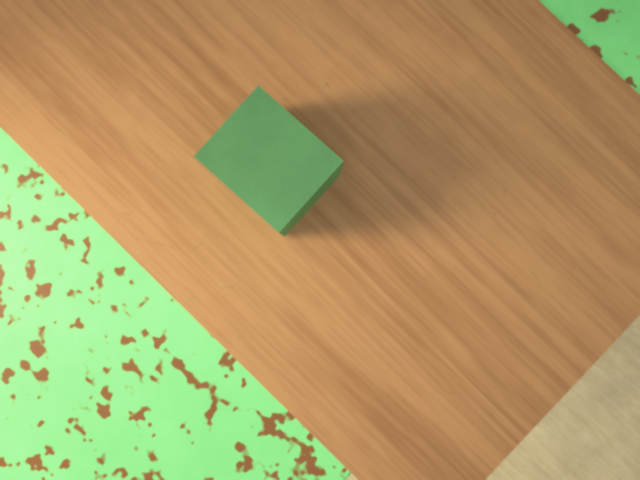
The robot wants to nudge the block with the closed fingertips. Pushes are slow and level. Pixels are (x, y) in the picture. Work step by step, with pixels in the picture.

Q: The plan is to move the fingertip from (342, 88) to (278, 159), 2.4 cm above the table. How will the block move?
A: Center of mass: (272, 166)
The line of the push goes through the center of mass.
That leaves almost no lever to turn it.
Answer: It slides along with almost no turn.
